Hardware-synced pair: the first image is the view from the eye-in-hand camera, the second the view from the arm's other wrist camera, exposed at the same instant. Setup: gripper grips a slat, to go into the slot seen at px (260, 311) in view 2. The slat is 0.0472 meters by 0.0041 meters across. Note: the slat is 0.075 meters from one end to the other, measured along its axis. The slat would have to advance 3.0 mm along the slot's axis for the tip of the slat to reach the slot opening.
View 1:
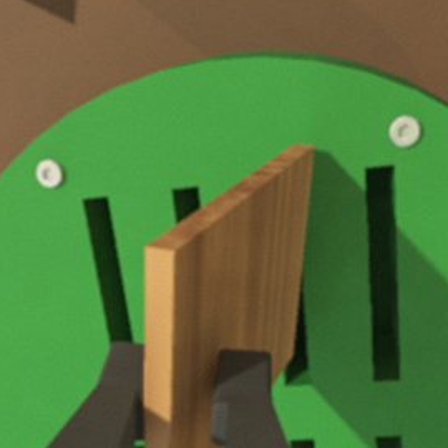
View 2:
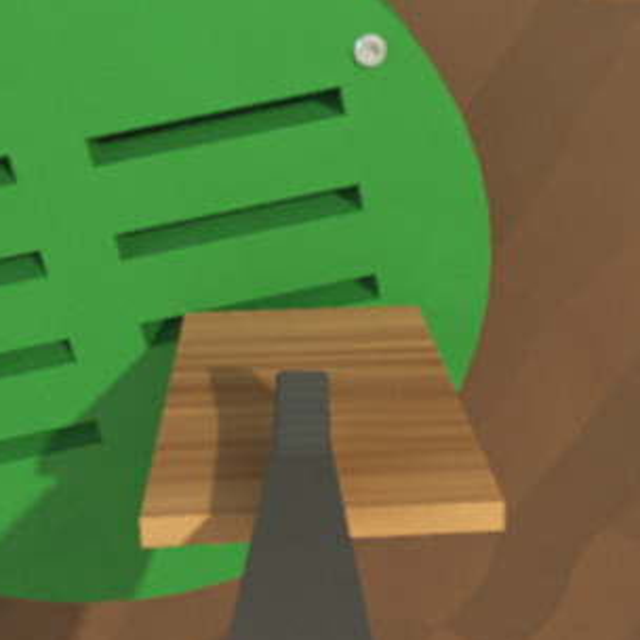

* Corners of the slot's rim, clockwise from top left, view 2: (139, 324), (375, 274), (380, 299), (147, 348)
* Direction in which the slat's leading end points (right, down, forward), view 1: [0.37, -0.44, 0.82]

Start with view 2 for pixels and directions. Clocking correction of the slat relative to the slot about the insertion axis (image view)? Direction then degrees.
CCW 10 deg
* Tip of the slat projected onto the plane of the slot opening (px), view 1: (294, 252)
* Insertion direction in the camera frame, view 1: [0.18, -0.44, 0.88]

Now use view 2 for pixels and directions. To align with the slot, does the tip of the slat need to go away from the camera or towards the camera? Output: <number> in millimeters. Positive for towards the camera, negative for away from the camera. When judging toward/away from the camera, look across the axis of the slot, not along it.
+1.0

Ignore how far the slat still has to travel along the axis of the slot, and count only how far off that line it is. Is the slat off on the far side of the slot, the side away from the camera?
Yes
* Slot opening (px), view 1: (289, 287)
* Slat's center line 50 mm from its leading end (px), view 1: (217, 343)
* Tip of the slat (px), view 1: (293, 256)
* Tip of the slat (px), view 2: (302, 318)
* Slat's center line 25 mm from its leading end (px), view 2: (307, 368)
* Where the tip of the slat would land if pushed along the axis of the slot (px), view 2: (300, 311)

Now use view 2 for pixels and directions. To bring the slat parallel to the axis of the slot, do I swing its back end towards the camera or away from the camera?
Away

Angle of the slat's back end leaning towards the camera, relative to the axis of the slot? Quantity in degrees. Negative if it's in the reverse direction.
+12
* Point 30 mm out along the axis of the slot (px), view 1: (280, 336)

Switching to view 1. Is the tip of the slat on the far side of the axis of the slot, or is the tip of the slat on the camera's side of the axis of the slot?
Camera's side

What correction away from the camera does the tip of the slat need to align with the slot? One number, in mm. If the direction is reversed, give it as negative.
+8.2
